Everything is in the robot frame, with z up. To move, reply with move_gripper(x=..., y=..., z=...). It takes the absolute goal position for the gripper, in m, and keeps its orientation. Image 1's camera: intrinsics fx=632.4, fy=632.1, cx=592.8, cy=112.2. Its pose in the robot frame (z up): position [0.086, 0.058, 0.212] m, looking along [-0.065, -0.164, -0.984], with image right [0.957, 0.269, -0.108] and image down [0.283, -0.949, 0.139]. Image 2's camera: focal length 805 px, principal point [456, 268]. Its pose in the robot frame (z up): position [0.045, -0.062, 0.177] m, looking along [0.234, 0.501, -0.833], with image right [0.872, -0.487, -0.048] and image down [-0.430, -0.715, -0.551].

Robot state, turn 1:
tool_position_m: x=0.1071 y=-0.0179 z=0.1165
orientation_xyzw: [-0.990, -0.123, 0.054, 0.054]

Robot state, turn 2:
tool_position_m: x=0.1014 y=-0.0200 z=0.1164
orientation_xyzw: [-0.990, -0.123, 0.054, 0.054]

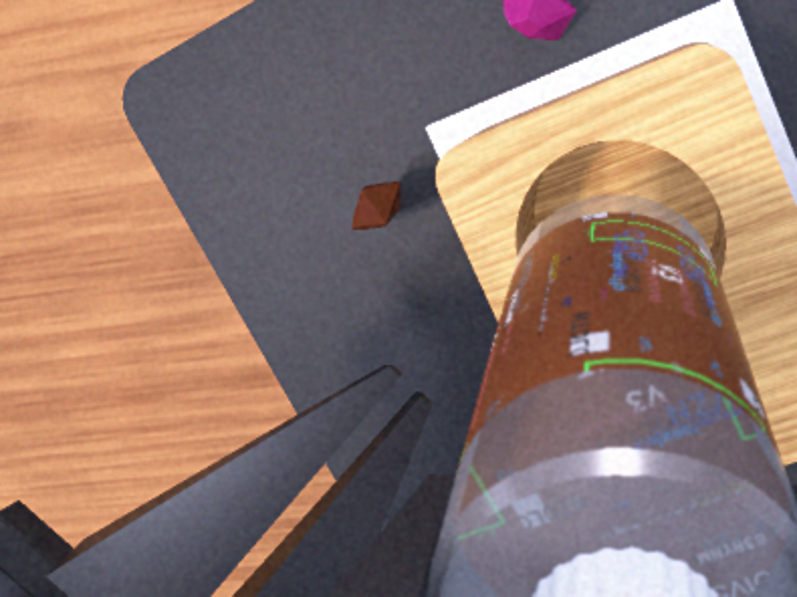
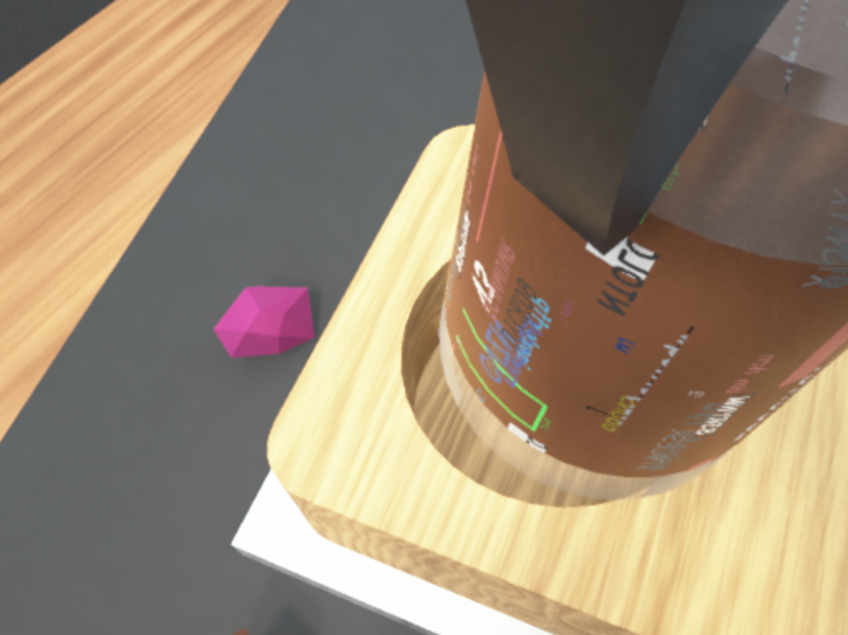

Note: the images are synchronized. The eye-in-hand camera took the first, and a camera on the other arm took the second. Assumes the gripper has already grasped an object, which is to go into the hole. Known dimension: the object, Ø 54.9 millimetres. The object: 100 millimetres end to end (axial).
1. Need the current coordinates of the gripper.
x=0.1014 y=-0.0200 z=0.1164
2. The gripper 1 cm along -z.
move_gripper(x=0.1014, y=-0.0200, z=0.1064)
